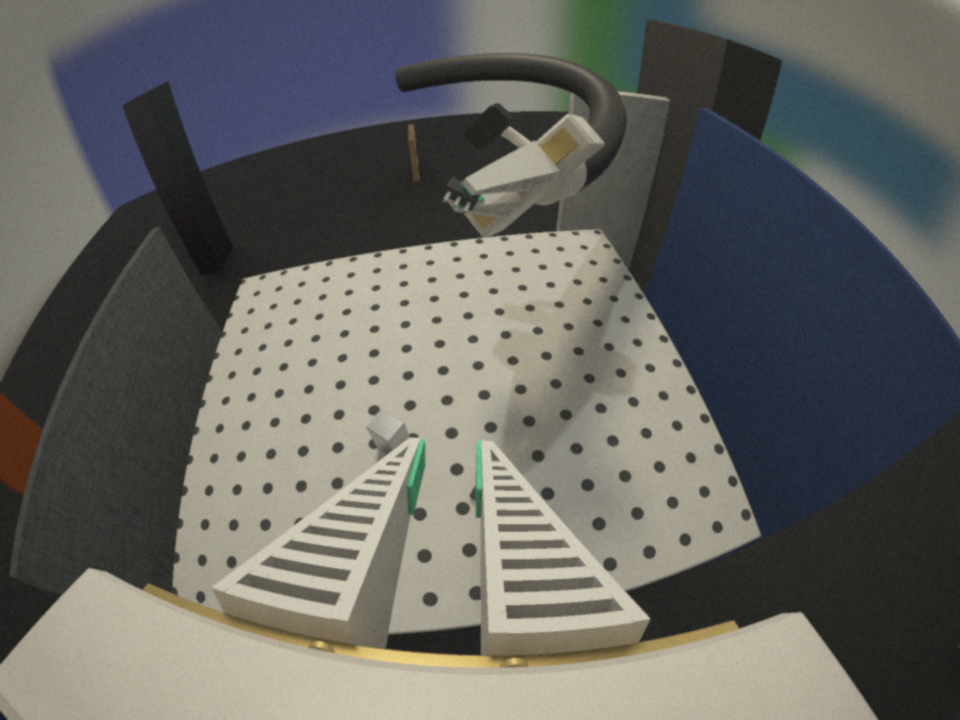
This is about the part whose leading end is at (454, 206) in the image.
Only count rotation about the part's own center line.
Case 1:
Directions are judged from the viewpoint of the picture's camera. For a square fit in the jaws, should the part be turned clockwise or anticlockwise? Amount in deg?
clockwise, 11°

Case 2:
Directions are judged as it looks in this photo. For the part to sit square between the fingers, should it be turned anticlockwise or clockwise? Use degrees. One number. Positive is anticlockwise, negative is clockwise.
-11

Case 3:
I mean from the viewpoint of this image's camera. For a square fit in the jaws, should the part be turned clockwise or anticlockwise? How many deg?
clockwise, 11°
